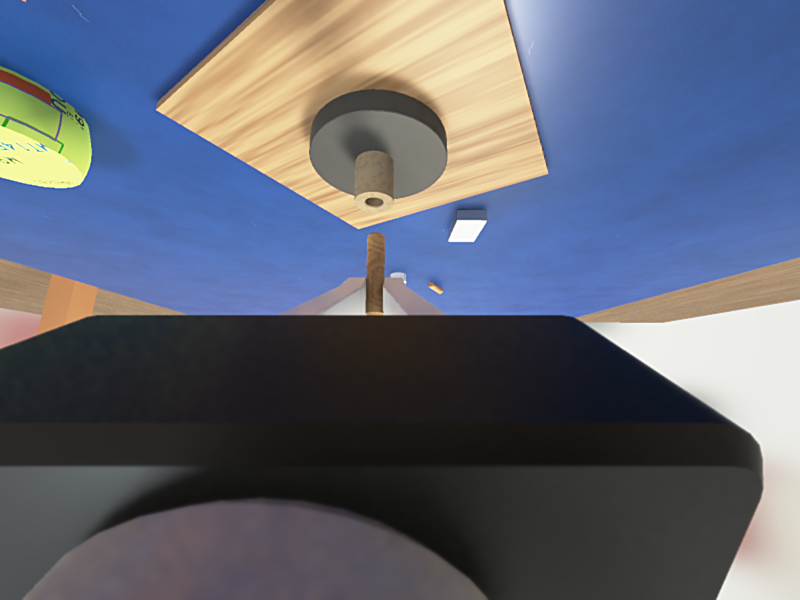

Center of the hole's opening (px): [374, 202]
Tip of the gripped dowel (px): [376, 234]
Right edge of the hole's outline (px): [383, 203]
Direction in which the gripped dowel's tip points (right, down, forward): [0.00, -0.98, 0.22]
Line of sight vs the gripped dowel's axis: 66 deg
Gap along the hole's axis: 21 mm
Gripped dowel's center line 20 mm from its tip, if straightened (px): [375, 269]
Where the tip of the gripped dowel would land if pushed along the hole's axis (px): [376, 199]

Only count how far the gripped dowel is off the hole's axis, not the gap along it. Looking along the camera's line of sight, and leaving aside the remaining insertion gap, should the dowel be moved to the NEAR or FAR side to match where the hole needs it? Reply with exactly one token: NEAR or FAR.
FAR

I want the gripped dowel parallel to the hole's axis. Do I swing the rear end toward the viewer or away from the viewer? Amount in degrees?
0 deg
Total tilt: 0 deg
